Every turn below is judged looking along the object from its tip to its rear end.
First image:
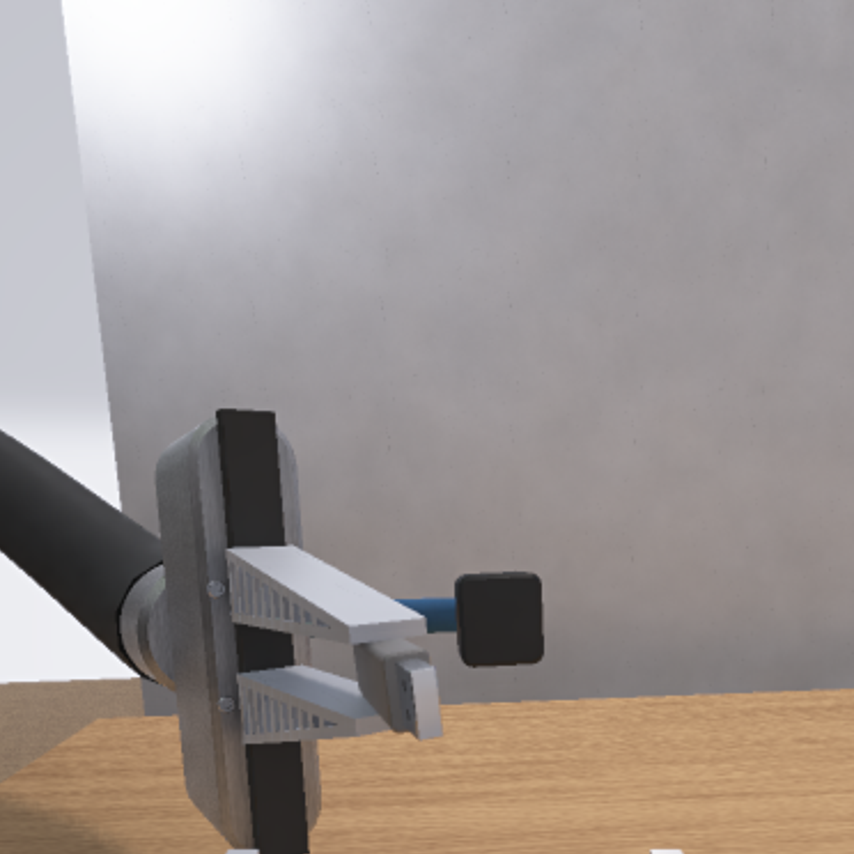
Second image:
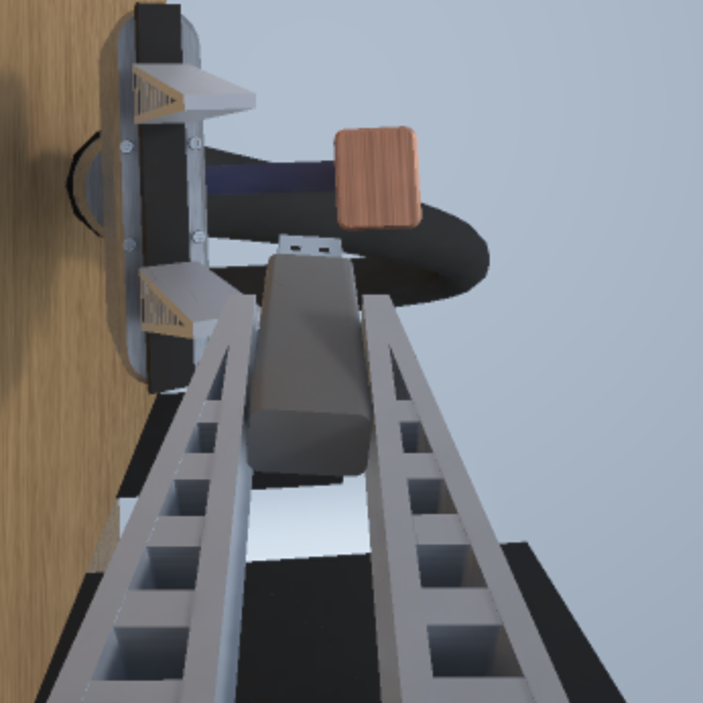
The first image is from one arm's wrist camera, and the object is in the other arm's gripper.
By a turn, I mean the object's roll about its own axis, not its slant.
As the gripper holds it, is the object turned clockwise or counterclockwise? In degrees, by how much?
4° counterclockwise
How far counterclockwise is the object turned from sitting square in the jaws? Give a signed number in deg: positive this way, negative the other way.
4
